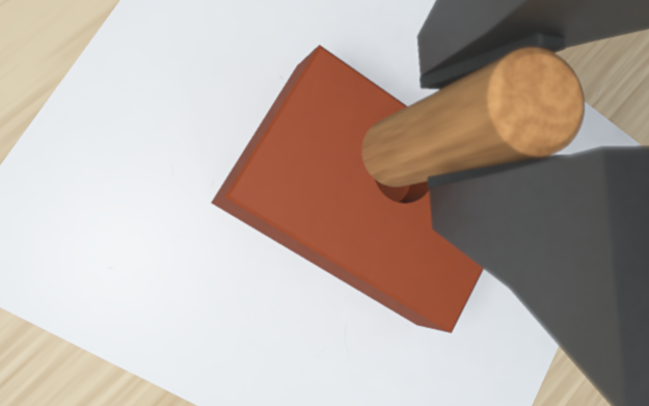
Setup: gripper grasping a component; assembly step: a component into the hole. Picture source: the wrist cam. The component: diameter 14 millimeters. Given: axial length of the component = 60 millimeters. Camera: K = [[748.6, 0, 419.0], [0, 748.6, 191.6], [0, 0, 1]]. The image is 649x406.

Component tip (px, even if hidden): (393, 152)
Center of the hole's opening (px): (404, 170)
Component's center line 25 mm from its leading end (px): (439, 136)
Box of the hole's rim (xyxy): [373, 138, 433, 203]
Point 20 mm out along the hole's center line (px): (443, 160)
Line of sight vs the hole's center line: 22.9°
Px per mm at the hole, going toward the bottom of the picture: 4.6
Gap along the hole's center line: 10.9 mm
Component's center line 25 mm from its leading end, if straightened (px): (446, 134)
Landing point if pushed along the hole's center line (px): (375, 158)

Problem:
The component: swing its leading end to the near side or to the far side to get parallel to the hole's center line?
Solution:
Near side

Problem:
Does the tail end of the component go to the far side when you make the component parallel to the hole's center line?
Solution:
Yes

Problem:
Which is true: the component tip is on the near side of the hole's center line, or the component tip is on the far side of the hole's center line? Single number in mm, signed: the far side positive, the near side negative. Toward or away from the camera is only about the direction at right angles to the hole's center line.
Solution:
-5.7

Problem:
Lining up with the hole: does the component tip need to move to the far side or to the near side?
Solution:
Far side
